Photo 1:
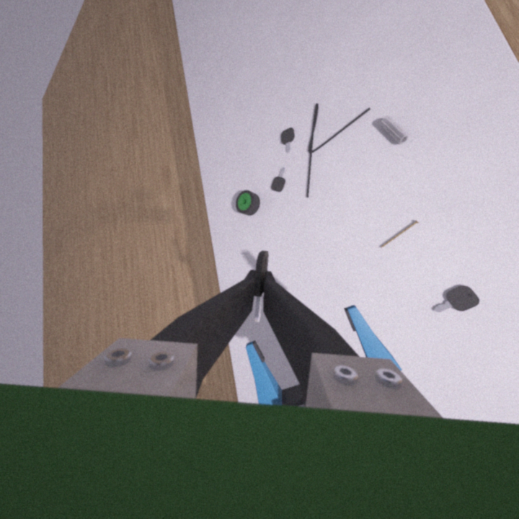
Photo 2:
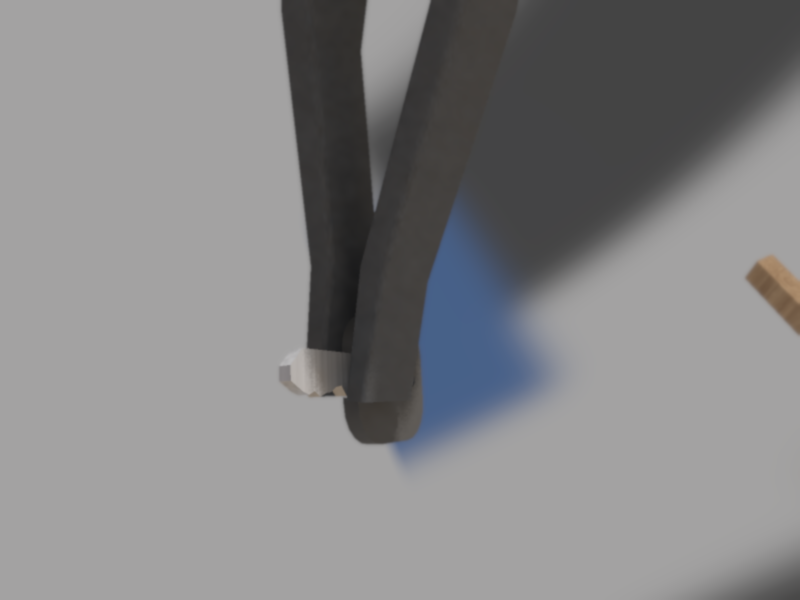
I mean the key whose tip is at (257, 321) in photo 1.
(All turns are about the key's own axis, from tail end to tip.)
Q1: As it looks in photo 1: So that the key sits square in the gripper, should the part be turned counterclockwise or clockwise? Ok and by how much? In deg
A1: Counterclockwise, 9°
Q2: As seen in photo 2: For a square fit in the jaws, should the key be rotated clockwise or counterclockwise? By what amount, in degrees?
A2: Clockwise, 9°
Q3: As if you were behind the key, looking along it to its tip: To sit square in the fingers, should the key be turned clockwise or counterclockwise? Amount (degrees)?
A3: Counterclockwise, 9°
